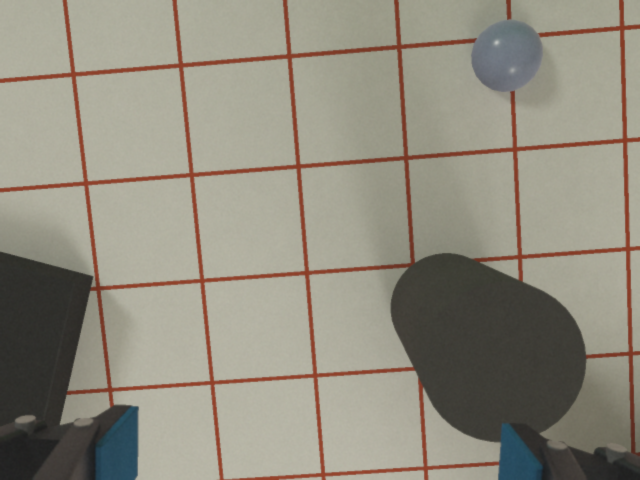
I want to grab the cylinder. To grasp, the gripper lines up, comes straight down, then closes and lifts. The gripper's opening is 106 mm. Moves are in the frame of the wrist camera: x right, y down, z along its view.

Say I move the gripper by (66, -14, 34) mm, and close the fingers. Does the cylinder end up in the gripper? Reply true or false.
false
